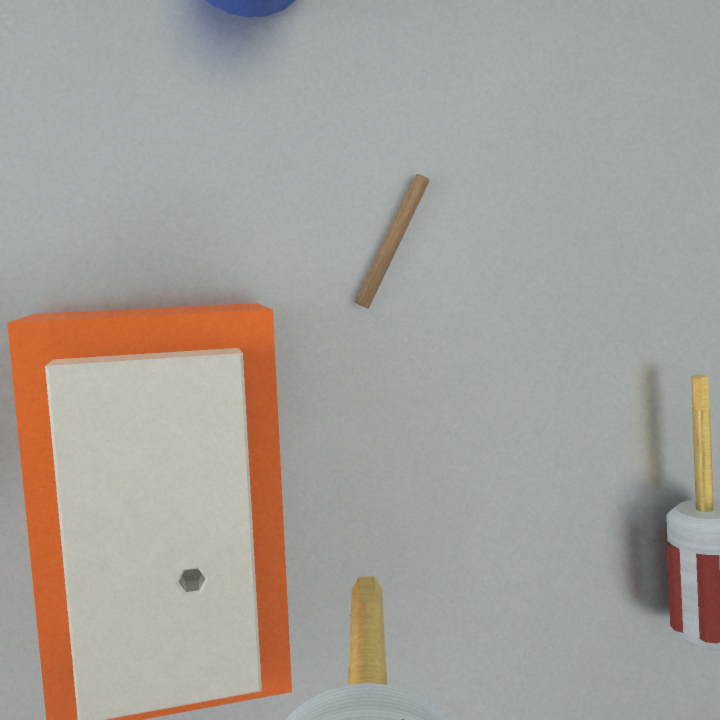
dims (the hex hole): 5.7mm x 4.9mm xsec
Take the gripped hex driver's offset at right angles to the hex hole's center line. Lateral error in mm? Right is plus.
29.9 mm
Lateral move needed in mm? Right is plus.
-29.9 mm
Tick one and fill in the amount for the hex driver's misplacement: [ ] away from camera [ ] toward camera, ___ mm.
Toward camera, 6.8 mm
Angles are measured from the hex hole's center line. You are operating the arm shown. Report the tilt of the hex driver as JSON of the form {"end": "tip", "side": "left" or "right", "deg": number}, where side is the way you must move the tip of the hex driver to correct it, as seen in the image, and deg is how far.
{"end": "tip", "side": "left", "deg": 15}
